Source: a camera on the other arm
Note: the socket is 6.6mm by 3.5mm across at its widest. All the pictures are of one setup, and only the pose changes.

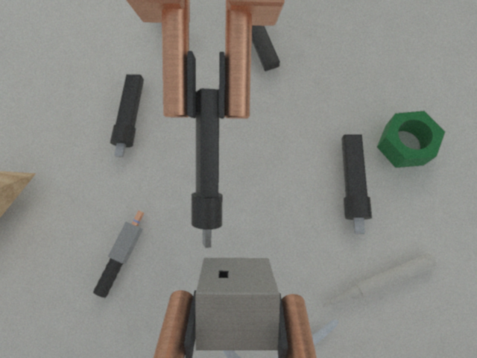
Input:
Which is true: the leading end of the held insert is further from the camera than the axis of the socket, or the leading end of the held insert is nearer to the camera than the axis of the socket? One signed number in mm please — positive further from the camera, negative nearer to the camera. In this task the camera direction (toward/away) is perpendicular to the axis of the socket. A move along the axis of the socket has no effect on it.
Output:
+8.5

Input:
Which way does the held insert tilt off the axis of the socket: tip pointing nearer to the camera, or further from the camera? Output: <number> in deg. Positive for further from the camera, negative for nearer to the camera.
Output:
0

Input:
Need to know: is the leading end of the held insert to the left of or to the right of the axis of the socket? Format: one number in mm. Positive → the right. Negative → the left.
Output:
-7.2

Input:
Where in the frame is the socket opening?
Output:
(223, 274)

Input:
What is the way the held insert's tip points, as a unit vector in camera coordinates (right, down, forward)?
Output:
[-0.02, 0.99, 0.14]

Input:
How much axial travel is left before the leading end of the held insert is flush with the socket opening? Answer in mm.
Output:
9.3 mm

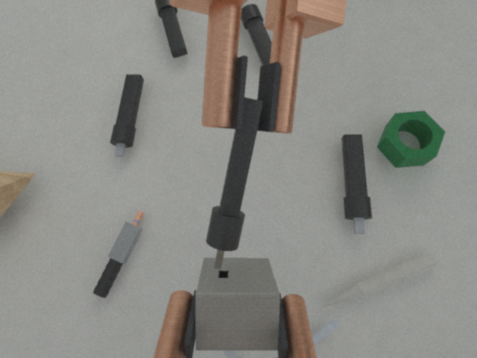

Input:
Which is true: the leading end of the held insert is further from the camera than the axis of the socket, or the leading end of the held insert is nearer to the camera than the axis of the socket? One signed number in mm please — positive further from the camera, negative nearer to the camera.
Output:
-4.1

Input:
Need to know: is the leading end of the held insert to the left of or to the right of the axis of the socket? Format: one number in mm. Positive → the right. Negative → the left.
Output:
-2.5

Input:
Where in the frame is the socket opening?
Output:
(223, 274)

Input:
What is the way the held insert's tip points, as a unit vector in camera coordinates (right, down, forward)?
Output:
[-0.20, 0.97, 0.13]

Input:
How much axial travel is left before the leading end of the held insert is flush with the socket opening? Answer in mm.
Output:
5.4 mm

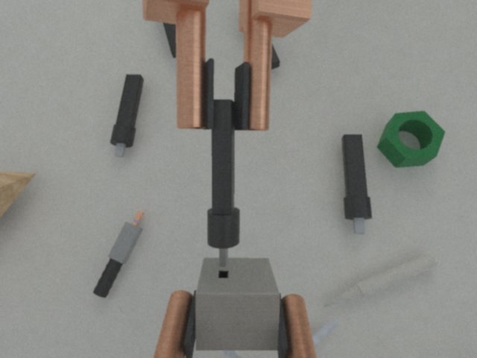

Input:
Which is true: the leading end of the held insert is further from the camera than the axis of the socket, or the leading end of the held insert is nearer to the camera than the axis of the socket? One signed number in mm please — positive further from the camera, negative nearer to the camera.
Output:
-0.1

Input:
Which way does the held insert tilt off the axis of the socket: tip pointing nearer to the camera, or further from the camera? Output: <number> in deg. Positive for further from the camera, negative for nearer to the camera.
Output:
0

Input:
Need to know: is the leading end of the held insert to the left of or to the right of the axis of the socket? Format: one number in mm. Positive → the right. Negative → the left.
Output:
0.0

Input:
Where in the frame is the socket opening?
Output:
(223, 274)

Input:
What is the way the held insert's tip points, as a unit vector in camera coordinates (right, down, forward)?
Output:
[-0.01, 0.99, 0.14]

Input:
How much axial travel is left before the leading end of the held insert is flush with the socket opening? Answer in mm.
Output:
4.4 mm

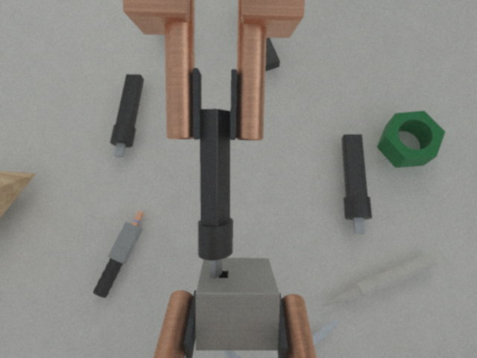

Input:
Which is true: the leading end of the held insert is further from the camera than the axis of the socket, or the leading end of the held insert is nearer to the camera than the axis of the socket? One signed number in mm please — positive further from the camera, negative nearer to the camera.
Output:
-2.6

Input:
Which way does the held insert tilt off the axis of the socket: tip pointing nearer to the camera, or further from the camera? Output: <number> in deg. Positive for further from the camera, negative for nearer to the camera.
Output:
0

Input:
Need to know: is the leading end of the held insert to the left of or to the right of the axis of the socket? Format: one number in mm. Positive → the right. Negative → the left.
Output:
-3.1

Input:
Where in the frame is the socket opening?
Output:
(223, 274)

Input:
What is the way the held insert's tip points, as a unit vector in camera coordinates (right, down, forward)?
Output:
[-0.01, 0.99, 0.14]

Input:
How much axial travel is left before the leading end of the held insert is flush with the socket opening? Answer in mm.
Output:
0.7 mm

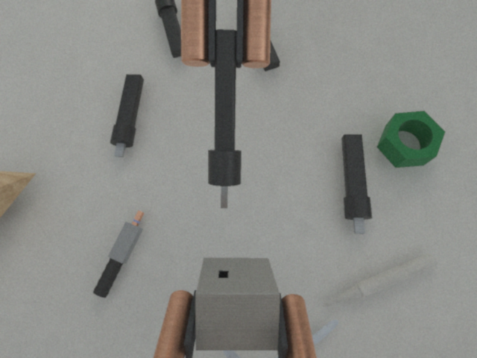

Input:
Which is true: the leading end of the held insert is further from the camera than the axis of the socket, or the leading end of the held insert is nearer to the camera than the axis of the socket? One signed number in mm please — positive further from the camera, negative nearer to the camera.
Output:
0.0

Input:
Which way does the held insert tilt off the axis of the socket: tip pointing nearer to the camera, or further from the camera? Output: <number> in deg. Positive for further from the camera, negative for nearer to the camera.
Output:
0

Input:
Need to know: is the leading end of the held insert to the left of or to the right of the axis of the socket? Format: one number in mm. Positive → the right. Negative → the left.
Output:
0.0

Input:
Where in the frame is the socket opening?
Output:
(223, 274)

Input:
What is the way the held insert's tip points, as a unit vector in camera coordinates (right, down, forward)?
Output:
[-0.02, 0.99, 0.14]

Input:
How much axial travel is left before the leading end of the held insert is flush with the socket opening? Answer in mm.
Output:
28.5 mm

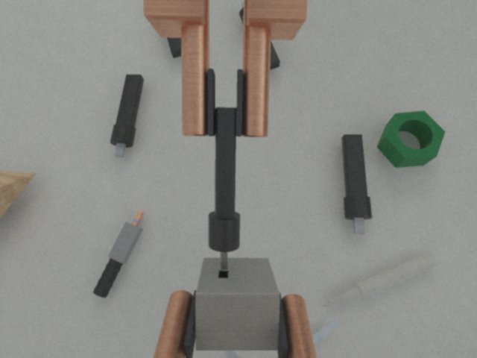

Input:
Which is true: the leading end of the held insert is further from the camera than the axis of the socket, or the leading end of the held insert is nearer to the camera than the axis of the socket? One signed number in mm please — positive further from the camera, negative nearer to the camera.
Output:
+3.1

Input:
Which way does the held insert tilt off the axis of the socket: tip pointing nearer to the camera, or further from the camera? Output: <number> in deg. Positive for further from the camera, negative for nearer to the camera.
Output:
0

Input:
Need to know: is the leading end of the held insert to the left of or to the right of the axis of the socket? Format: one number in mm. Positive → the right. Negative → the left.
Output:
+0.1

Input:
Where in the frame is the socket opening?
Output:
(223, 274)

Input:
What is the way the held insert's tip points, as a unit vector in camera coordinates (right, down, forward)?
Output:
[-0.02, 0.99, 0.14]

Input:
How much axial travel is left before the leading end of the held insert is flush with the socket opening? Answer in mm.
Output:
1.9 mm

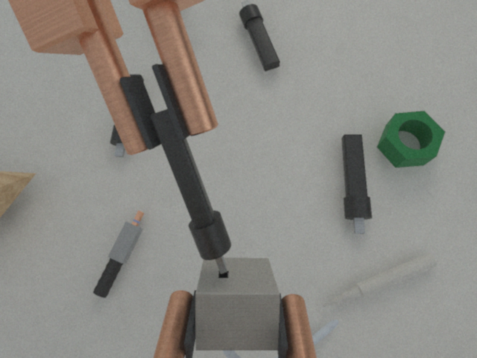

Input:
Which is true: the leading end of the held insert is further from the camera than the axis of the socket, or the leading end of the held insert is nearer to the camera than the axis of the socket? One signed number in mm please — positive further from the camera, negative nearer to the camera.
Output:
-3.5

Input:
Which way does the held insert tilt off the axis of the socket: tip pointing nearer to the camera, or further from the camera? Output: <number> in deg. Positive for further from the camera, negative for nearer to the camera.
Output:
+7

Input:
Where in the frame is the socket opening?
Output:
(223, 274)

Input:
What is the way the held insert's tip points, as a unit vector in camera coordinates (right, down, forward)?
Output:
[0.31, 0.91, 0.26]

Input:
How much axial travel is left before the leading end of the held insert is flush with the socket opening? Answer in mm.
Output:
3.7 mm

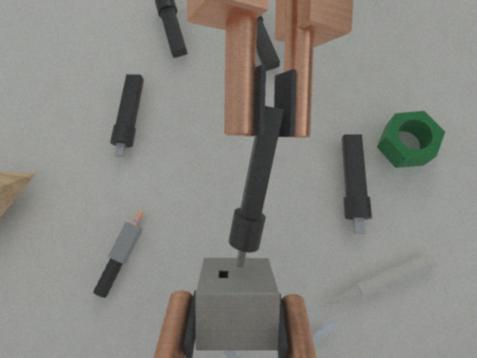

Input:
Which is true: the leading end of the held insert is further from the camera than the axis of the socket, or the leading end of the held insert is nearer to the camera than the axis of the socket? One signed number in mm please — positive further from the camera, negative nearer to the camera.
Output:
+2.5

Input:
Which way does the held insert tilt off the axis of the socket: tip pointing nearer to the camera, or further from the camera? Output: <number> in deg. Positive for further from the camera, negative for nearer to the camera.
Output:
+4

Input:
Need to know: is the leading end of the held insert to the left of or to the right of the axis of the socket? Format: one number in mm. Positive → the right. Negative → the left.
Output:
+6.6

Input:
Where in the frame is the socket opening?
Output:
(223, 274)

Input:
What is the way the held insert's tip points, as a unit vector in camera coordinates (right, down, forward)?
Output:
[-0.19, 0.96, 0.21]

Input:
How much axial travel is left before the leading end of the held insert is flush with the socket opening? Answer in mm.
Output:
3.3 mm
